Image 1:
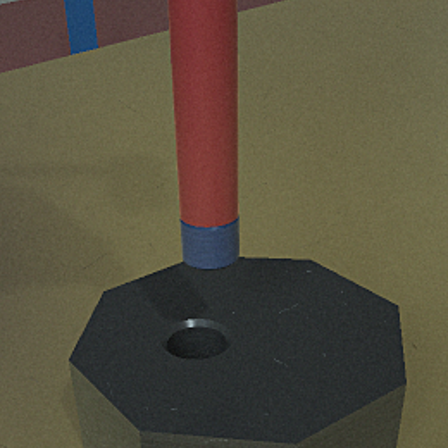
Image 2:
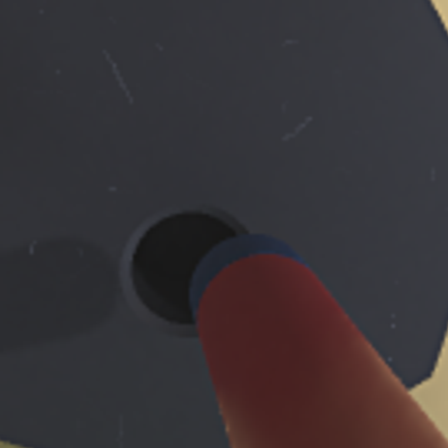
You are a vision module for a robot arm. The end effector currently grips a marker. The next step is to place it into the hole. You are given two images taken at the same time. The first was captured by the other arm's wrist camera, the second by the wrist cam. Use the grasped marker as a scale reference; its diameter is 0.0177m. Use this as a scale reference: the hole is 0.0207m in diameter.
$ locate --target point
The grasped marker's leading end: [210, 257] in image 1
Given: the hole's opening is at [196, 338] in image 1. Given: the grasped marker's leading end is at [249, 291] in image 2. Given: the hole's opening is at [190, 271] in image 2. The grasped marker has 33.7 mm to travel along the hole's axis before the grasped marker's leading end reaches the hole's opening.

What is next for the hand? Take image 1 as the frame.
Shift the marker 5.6 mm to the left and 5.4 mm further from the camera. Then push it straight in.

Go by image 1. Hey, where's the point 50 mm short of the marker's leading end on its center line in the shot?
[205, 93]

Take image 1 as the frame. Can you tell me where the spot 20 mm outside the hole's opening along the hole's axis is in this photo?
[194, 287]

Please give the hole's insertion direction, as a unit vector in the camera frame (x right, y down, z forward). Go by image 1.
[0.06, 0.81, 0.58]

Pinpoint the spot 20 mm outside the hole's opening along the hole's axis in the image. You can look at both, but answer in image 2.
[200, 300]

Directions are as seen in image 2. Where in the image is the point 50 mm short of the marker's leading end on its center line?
[310, 408]

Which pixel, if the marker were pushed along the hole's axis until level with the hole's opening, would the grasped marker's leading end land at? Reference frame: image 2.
[225, 243]

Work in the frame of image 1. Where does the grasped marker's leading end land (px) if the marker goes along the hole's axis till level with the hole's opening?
[213, 346]

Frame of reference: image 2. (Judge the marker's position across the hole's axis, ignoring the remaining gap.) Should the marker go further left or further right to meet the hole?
left

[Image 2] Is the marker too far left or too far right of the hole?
right

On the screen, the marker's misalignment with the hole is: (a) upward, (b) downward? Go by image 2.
(a) upward

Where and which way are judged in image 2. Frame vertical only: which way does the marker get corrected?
Toward the bottom
